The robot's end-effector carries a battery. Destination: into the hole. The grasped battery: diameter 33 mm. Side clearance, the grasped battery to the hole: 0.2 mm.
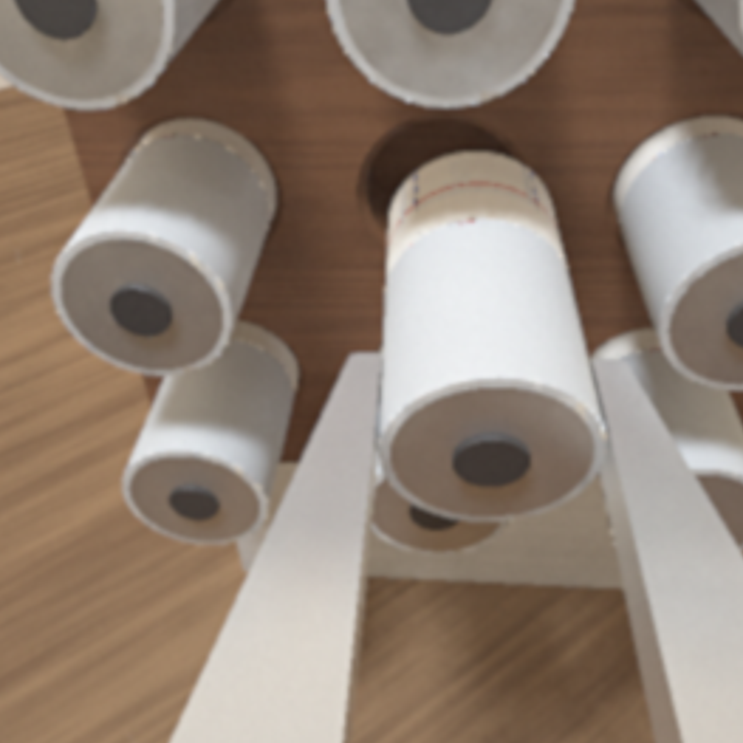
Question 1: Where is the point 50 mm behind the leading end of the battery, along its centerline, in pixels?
(485, 402)
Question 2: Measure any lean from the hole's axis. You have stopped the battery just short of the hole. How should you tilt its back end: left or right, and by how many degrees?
Left, 2°
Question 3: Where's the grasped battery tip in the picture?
(469, 223)
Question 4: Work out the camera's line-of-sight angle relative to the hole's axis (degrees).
29 deg
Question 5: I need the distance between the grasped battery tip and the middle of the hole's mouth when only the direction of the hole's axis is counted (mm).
12 mm
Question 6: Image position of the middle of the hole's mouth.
(441, 195)
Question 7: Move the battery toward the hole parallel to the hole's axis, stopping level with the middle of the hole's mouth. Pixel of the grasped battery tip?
(468, 195)
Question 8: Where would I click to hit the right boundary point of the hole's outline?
(519, 192)
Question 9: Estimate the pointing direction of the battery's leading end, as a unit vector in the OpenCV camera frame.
[0.05, -0.67, 0.74]
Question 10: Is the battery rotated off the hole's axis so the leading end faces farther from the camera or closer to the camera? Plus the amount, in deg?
Closer, 3 deg
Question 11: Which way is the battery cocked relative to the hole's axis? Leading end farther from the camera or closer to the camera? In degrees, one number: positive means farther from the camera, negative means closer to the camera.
-3
